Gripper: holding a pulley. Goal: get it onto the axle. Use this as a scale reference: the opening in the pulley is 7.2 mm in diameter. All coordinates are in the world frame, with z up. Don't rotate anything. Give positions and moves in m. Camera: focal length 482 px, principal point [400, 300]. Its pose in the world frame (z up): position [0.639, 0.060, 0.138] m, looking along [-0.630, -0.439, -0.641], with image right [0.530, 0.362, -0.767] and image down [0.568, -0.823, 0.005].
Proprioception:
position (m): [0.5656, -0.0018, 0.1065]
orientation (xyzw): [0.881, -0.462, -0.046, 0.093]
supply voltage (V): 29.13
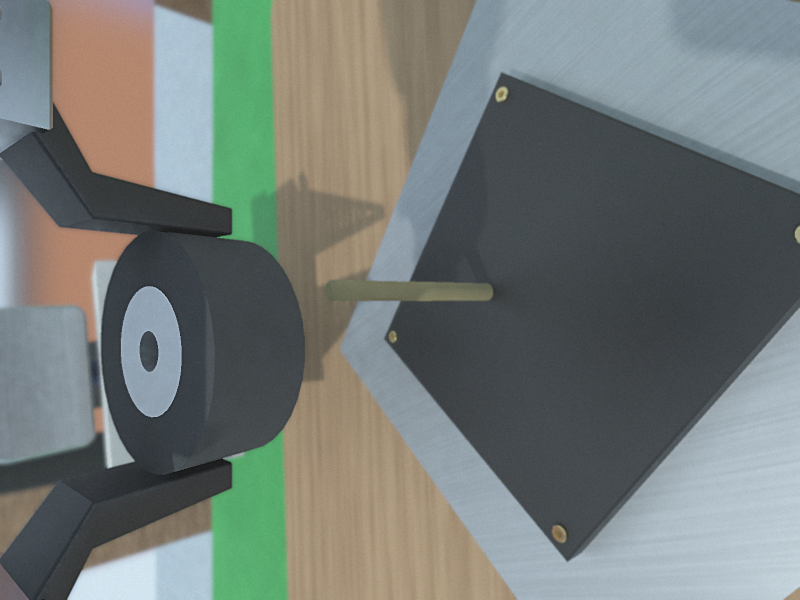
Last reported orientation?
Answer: [0.881, -0.462, -0.046, 0.093]

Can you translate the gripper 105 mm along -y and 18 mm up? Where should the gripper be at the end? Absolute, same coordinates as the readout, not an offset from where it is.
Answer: [0.5656, -0.1068, 0.1245]

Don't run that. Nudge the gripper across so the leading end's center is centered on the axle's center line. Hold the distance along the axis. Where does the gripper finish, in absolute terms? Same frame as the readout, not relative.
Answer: [0.5594, 0.0074, 0.1065]
